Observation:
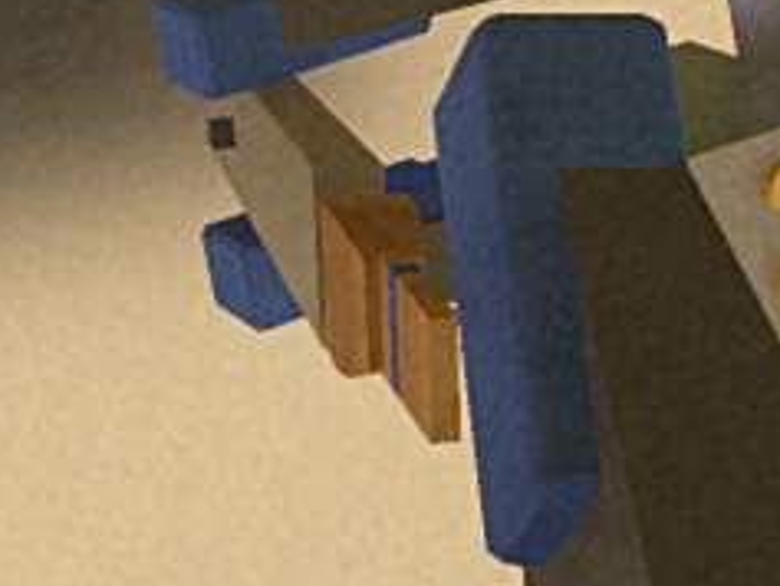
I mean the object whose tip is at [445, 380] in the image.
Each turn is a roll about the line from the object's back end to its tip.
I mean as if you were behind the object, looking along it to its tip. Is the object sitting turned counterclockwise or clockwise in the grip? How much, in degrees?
8.2° counterclockwise

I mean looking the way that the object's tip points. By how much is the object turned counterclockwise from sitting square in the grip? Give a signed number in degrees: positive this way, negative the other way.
8.2
